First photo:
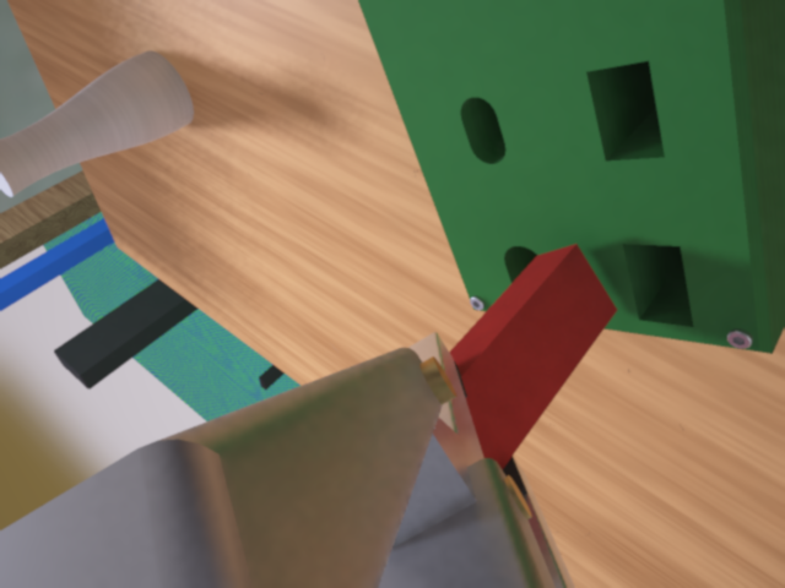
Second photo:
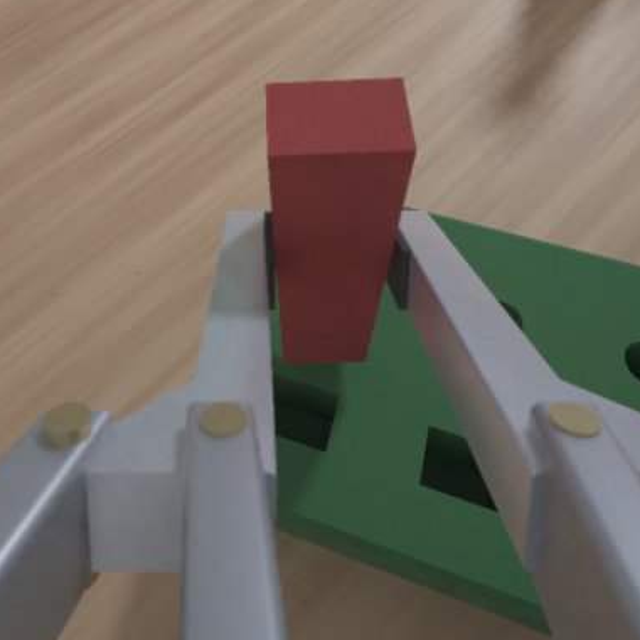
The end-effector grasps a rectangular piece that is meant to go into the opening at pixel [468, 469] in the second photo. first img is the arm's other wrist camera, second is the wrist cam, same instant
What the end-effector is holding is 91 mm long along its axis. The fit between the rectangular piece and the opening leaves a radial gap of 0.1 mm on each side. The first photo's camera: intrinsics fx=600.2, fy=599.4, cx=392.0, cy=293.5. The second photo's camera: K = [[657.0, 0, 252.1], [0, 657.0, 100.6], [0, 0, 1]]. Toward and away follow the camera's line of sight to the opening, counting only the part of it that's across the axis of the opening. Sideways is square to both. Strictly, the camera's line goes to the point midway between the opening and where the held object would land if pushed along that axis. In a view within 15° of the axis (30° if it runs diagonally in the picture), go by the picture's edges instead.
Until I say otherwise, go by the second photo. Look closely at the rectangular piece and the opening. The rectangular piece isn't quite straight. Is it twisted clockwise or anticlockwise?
anticlockwise
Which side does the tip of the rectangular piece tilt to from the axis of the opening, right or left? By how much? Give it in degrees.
0 degrees
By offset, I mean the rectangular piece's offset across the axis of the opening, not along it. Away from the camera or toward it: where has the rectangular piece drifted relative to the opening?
Away from it
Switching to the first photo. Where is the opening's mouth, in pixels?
(625, 114)
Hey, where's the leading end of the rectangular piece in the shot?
(576, 282)
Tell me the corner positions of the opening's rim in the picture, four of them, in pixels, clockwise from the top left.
(586, 71), (648, 60), (664, 157), (605, 161)
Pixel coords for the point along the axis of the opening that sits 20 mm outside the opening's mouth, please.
(581, 159)
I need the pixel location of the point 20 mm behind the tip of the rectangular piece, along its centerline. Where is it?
(536, 331)
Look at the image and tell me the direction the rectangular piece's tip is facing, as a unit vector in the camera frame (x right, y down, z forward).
[0.62, -0.58, 0.53]
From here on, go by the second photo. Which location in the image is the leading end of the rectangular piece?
(322, 336)
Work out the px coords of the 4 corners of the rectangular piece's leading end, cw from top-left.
(281, 312), (359, 310), (365, 362), (283, 364)
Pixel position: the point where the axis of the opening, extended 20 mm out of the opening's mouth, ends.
(488, 451)
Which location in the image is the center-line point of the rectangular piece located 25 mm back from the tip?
(325, 298)
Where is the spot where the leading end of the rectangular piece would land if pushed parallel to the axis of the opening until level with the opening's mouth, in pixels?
(321, 346)
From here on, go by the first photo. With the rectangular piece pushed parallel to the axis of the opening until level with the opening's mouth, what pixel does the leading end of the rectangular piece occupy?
(589, 266)
